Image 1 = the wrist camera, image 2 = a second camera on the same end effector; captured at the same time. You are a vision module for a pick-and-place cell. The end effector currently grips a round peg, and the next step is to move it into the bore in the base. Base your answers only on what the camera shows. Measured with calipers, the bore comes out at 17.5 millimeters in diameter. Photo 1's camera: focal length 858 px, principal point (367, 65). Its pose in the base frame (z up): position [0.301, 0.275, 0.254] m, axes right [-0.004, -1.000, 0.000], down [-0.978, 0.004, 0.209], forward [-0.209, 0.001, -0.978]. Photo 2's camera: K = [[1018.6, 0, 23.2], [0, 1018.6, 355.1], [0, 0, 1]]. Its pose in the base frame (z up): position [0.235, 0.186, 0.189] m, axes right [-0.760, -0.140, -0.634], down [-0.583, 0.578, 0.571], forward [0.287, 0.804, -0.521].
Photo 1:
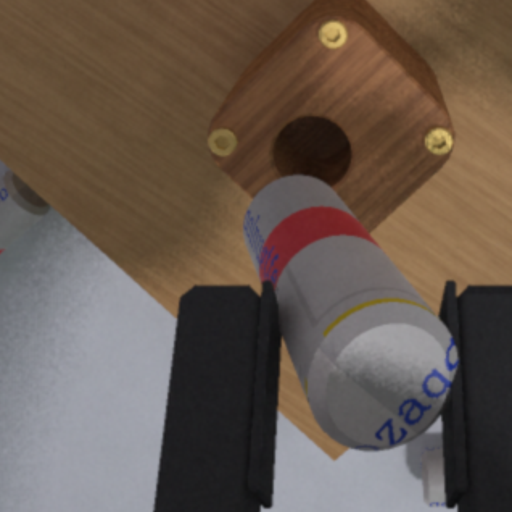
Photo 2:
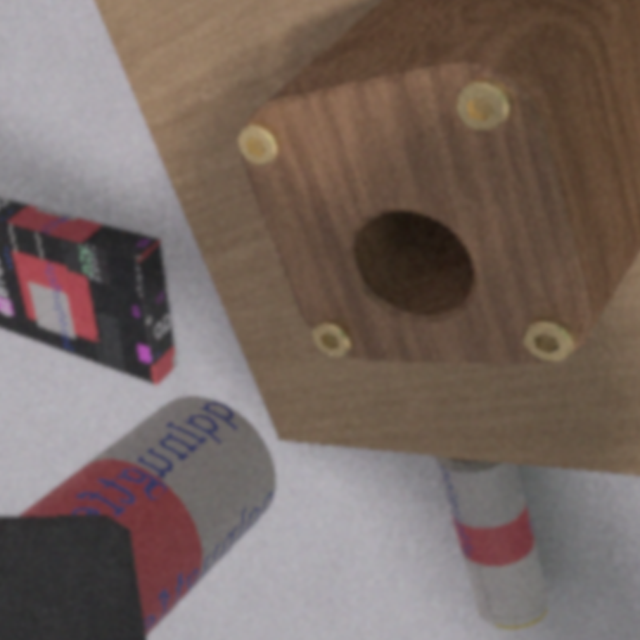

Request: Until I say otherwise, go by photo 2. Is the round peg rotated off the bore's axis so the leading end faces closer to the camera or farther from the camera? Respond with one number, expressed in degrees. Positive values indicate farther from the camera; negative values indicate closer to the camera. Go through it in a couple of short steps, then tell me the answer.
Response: If it were straight, the round peg would be seen about 55° from end-on
It's seen about 40° from end-on
Its rear end leans 55 - 40 = 15° closer to the camera, so its leading end points farther from the camera
Answer: 15
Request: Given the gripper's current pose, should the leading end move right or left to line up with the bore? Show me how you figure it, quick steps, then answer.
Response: Leading end at (215, 457), bore at (409, 267)
Gap along the axis ≈ 46.4 mm
Pushed straight in, it lands at (388, 255)
Its miss has a component of 23.2 px left
Scale that way ≈ 7.2 px/mm
Offset = 23.2 / 7.2 = 3.2 mm
Answer: Right
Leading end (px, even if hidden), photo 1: (293, 222)
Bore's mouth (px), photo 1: (312, 155)
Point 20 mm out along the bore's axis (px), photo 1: (305, 186)
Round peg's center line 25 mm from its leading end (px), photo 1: (326, 279)
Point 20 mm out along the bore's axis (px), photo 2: (342, 347)
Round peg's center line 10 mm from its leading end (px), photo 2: (172, 495)
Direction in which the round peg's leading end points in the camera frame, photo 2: [0.61, -0.36, 0.70]
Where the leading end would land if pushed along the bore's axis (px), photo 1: (311, 140)
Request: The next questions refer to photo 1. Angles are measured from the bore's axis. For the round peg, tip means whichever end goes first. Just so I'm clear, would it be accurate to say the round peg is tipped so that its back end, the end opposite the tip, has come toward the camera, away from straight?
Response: Yes
